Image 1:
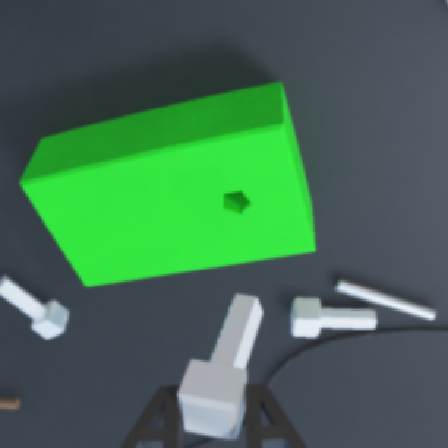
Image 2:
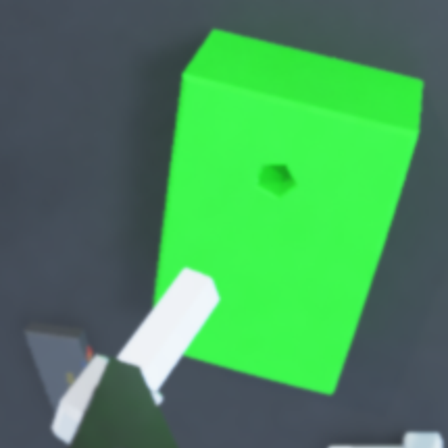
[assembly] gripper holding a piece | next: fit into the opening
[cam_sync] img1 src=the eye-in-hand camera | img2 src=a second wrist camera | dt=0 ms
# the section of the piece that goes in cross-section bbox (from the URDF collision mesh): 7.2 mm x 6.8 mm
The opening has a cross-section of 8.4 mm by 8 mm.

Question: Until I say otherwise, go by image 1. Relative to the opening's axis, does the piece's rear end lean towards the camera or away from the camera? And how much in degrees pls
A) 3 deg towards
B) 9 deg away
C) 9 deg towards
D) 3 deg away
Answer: C

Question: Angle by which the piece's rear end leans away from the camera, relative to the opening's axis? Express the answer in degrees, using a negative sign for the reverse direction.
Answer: -9

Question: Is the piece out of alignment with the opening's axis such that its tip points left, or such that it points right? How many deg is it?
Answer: right, 12 deg

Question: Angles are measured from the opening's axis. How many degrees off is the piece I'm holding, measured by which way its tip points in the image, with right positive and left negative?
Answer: 12°

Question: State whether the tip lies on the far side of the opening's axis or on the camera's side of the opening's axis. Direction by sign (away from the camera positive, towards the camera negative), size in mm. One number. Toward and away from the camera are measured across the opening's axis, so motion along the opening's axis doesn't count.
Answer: -6

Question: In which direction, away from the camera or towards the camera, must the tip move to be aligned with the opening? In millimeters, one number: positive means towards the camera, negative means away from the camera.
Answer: -6

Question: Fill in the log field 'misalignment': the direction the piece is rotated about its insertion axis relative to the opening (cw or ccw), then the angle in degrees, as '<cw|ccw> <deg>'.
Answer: cw 13

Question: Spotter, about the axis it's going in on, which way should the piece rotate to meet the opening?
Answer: Counterclockwise

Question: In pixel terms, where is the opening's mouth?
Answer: x=235, y=202

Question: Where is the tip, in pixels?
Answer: x=246, y=305

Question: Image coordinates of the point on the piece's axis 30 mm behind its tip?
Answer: x=210, y=410

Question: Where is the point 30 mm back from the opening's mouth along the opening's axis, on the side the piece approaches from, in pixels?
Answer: x=230, y=283

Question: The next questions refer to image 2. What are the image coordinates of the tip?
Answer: x=198, y=285

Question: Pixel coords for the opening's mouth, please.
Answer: x=275, y=180

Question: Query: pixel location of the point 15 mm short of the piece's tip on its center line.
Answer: x=150, y=352

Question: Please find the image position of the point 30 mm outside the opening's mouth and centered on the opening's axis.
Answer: x=240, y=273

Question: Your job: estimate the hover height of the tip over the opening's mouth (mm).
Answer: 42 mm

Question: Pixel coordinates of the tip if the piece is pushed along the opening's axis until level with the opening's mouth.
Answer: x=256, y=151

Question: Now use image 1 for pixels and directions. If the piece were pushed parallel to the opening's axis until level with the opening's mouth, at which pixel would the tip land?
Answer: x=250, y=185
